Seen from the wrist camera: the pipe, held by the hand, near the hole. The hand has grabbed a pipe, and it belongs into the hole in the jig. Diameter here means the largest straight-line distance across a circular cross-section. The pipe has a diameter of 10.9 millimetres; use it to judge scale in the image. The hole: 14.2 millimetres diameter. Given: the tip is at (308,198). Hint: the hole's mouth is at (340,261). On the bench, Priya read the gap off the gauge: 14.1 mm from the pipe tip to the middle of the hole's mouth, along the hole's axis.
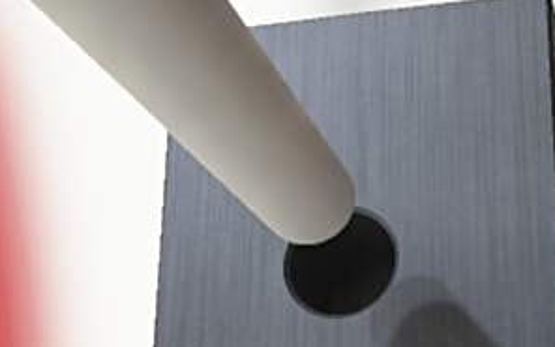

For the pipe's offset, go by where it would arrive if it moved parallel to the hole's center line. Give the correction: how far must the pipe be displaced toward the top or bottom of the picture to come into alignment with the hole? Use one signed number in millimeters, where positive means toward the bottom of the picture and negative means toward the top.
+2.6 mm
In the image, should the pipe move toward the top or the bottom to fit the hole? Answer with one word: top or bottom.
bottom
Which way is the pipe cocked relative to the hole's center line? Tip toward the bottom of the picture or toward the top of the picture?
Up
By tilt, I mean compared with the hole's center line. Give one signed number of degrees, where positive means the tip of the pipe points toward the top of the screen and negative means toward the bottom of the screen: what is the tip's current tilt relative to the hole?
5
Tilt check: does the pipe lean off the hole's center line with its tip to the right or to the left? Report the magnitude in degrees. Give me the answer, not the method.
Left, 5°
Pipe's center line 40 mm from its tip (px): (169,36)
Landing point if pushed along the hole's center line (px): (347,242)
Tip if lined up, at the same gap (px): (300,219)
